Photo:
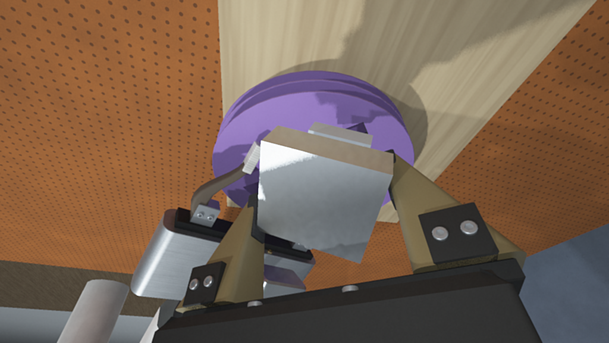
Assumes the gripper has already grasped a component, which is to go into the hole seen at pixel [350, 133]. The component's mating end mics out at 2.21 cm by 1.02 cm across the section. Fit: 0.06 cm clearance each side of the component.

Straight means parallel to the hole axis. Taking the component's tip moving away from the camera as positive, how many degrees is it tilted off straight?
22.3°

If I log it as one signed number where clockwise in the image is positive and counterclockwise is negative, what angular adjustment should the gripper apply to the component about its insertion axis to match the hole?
-31.7°

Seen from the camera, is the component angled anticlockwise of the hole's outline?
No

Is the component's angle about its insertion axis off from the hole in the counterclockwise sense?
No.

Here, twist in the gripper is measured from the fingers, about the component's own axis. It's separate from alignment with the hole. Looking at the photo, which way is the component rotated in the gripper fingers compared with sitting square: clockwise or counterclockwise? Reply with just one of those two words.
clockwise

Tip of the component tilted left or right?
Right

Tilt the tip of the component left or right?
Left

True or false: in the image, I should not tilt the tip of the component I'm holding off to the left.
False

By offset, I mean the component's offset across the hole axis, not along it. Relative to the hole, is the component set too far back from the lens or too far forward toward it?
Too far forward toward the lens, 11.4 mm.

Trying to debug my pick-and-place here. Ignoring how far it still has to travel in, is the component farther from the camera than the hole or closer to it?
Closer

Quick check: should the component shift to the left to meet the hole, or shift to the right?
It should shift to the right.

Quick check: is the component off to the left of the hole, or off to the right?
It's off to the left.

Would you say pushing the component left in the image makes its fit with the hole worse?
Yes
